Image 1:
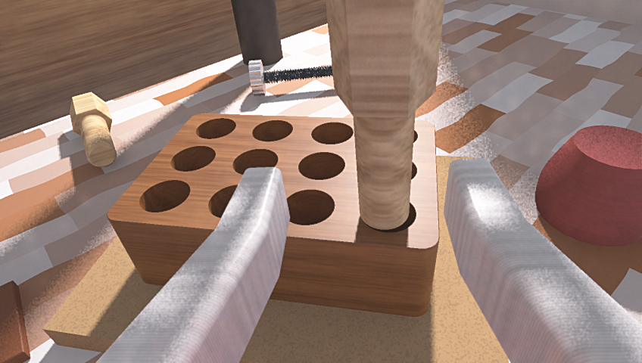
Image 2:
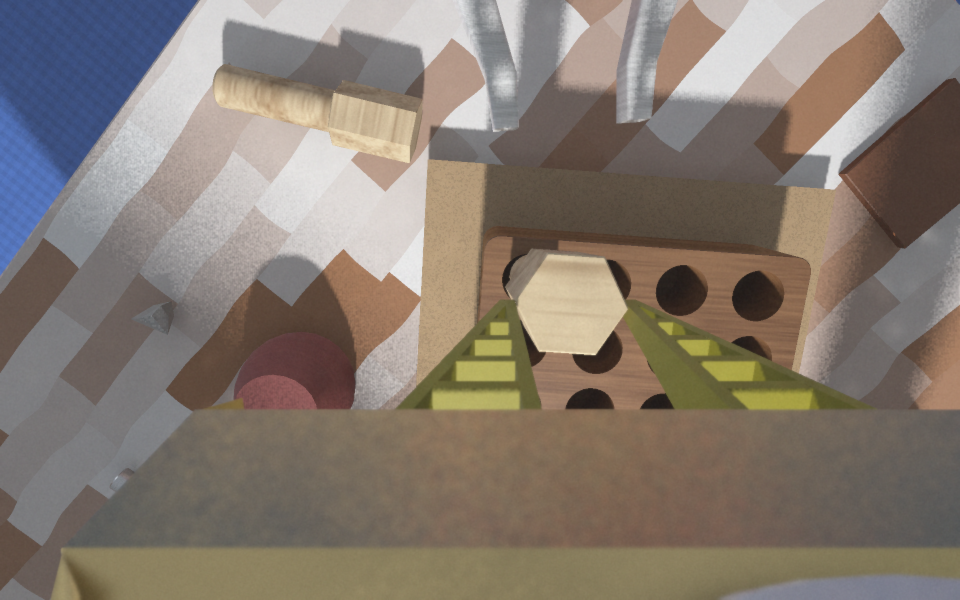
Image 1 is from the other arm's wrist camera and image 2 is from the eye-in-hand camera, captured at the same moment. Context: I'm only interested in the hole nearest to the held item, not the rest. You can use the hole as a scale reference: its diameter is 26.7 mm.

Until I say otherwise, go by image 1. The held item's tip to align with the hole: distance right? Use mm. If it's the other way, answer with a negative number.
1.9

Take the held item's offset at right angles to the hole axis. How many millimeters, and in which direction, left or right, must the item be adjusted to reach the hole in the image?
1.9 mm, right

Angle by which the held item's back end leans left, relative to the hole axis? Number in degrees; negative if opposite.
1

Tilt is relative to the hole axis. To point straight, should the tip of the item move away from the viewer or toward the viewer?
toward

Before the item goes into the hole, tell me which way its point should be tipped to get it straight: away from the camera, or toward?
Toward

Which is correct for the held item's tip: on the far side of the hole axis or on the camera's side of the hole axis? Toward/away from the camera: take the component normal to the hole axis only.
Camera's side
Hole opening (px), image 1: (388, 212)
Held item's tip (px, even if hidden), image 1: (384, 213)
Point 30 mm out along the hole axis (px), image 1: (389, 161)
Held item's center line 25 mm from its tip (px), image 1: (383, 175)
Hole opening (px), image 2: (528, 279)
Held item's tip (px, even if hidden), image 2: (532, 276)
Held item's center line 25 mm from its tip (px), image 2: (538, 281)
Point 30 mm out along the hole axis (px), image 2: (533, 291)
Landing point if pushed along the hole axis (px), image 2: (532, 276)
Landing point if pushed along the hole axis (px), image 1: (384, 214)

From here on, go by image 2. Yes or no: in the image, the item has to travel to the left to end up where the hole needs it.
Yes
